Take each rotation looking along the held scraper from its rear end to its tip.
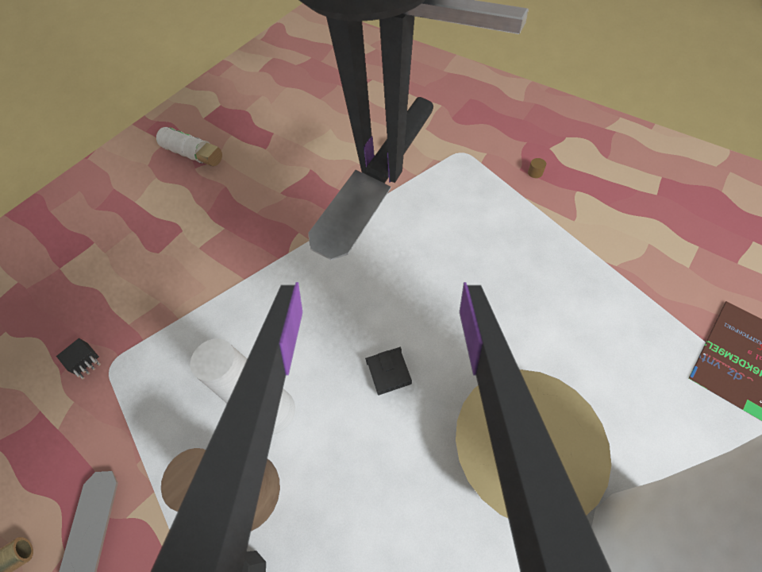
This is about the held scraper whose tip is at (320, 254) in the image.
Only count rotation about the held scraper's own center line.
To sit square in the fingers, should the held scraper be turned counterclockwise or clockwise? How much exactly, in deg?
clockwise, 13°
